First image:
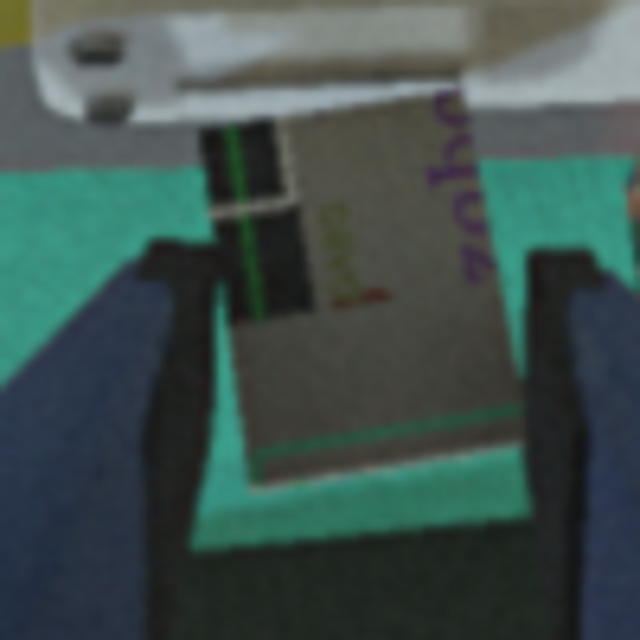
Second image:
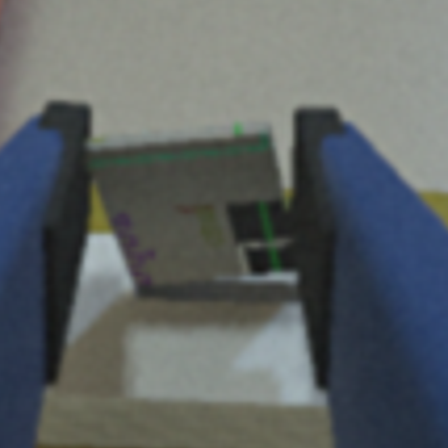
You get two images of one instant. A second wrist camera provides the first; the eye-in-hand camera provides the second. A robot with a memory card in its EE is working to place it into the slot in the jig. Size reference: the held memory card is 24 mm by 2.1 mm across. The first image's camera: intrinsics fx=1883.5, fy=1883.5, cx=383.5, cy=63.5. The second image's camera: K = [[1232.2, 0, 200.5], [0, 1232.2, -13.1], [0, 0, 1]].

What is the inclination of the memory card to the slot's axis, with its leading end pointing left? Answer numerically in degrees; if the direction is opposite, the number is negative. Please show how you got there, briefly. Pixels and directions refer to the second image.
Leading end at (215, 273)
30 mm back along its center line: (177, 145)
If it were straight, that would be at (200, 146)
The difference has a component of 22.7 px left
At about 7.92 px/mm, that's 22.7 / 7.92 = 2.9 mm
Its back end leans asin(2.9 / 30) = 6° that way, so its leading end points right
Answer: -6

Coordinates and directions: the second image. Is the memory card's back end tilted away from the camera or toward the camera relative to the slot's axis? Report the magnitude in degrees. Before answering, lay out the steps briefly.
Leading end at (215, 273)
30 mm back along its center line: (177, 145)
If it were straight, that would be at (200, 146)
The difference has a component of 4.8 px away from the camera
At about 6.33 px/mm, that's 4.8 / 6.33 = 0.8 mm
Its back end leans asin(0.8 / 30) = 2° that way, so its leading end points toward the camera
Answer: away, 2°

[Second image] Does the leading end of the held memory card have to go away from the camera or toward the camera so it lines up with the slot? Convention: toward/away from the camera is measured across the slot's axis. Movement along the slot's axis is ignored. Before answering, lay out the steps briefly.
The second image: leading end at (215, 273), slot at (222, 290)
The first image: leading end at (330, 110), slot at (320, 81)
Let g be the gap along the axis, d the offset away from the second image's camera, and s the offset to the right in the second image
s ≈ -0.6 mm
In the second image it looks 2.5 mm out along the axis: 0.51 g + 0.86 d = 2.5
In the first image it looks 2.7 mm out along the axis: 0.94 g + 0.34 d + 0.03 s = 2.7
Solving: g = 2.3 mm, d = 1.5 mm
Answer: toward

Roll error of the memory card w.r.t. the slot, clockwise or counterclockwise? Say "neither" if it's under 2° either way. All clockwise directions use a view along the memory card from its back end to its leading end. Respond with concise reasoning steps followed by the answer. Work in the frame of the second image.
Across its leading end, its midline runs from (134, 280) to (299, 267)
Matched to the slot, that would run from (134, 275) to (299, 271)
So it's rolled about 4° counterclockwise
Answer: counterclockwise

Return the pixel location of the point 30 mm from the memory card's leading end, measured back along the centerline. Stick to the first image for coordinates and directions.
(387, 444)

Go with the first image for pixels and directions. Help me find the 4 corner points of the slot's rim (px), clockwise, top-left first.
(175, 80), (464, 68), (459, 82), (177, 94)

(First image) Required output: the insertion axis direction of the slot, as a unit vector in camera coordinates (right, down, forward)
[-0.07, -0.94, 0.35]

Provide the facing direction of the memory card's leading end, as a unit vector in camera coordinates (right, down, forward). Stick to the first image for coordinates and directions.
[-0.17, -0.93, 0.33]

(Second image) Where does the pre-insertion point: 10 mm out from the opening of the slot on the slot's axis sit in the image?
(217, 252)

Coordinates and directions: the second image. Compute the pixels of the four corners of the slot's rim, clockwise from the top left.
(135, 277), (311, 282), (311, 304), (133, 299)

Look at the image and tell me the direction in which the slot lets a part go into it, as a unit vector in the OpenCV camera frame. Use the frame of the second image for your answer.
[0.07, 0.70, 0.71]

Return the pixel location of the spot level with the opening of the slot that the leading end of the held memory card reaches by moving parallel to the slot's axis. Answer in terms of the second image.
(217, 282)

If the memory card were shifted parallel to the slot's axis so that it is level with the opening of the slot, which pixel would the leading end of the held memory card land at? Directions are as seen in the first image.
(328, 85)
